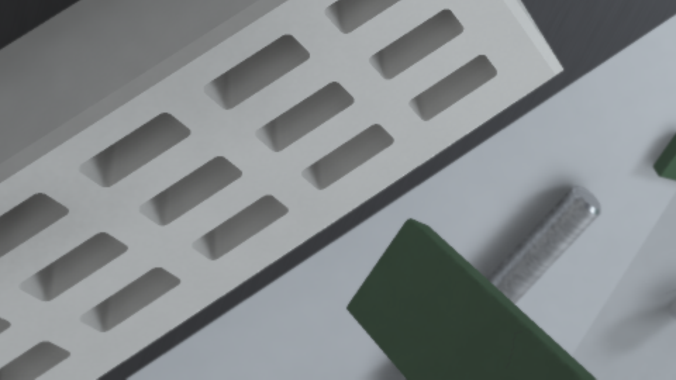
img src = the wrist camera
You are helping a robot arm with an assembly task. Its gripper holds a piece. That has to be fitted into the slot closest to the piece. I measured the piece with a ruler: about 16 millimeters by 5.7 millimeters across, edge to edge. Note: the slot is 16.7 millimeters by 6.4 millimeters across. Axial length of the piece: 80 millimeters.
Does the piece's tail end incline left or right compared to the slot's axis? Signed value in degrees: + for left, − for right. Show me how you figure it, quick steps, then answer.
Tip at [387, 265]
20 mm back along its center line: [464, 344]
If it were straight, that would be at [414, 377]
The difference has a component of 56.9 px right
At about 7.73 px/mm, that's 56.9 / 7.73 = 7.4 mm
Its tail end leans asin(7.4 / 20) = 22° that way, so its tip points left
Answer: -22
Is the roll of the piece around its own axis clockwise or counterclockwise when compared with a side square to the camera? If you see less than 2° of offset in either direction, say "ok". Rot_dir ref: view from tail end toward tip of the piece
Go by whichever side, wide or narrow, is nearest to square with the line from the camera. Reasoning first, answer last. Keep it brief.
Across its tip, its midline runs from [357, 308] to [416, 223]
Square to the camera, that would run from [349, 304] to [424, 228]
So it's rolled about 17° counterclockwise
Answer: Counterclockwise
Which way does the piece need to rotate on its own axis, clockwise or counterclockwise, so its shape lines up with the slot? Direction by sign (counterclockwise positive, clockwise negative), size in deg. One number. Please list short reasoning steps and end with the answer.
Across its tip, its midline runs from [357, 308] to [416, 223]
Matched to the slot, that would run from [351, 305] to [422, 226]
So it's rolled about 12° counterclockwise
Answer: -12
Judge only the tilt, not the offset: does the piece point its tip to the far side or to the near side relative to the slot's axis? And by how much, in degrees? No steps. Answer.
Far side, 3°
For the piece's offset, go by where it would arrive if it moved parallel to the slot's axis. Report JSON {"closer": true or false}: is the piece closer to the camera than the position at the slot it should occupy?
{"closer": true}
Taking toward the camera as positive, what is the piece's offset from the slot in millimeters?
3.1 mm
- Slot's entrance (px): [348, 157]
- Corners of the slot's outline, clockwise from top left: [298, 173], [377, 121], [396, 141], [320, 191]
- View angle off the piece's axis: 49°
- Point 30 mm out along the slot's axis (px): [375, 281]
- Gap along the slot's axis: 30.3 mm
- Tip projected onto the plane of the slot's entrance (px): [358, 141]
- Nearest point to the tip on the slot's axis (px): [375, 283]
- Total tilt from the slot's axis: 22°
